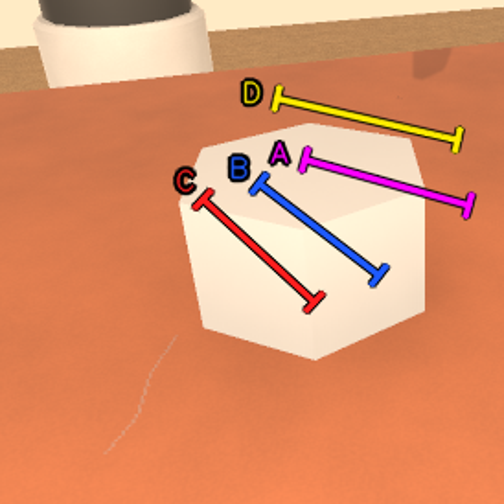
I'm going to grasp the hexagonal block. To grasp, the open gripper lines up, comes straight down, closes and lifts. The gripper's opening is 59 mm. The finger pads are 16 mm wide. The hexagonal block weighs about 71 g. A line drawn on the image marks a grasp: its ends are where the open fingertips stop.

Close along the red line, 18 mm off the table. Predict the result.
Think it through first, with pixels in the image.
Open fingertips: [202, 199] and [314, 302]
Way in: clear.
The fingers overlap it by 15 mm from their tips.
Width at the pads: 52 mm
Once gripped, the pads press on it head-on.
Weight: about 71 g
Center of mass: [311, 228], 16 mm horizontally from the middle of where it's gripped
The pads can hold that.
Answer: It's held firmly, and lifts cleanly.
